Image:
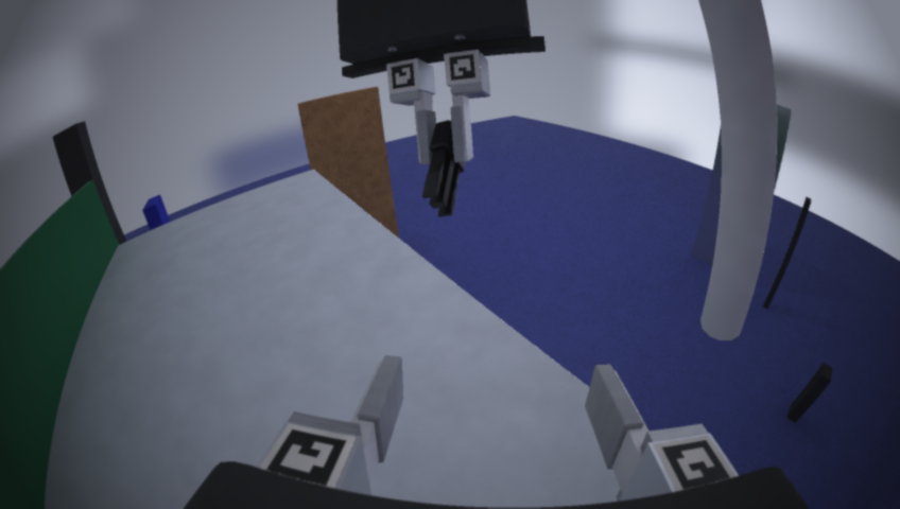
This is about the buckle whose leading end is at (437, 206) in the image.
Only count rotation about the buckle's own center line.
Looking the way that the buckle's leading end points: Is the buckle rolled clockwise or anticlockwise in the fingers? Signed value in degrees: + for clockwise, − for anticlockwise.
11
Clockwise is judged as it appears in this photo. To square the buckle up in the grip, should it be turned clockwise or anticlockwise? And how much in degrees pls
11° clockwise
